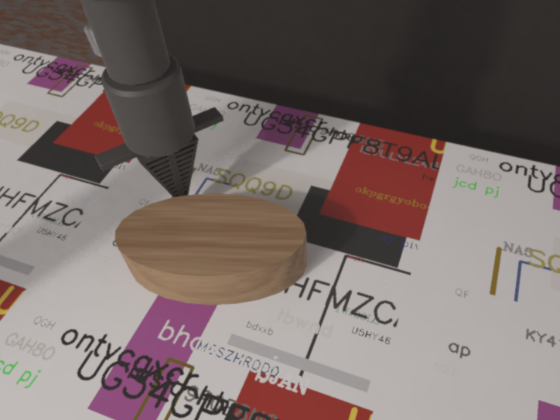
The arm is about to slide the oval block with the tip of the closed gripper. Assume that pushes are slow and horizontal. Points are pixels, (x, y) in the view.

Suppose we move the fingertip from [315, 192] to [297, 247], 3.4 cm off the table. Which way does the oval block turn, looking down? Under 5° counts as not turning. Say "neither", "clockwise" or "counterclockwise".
clockwise
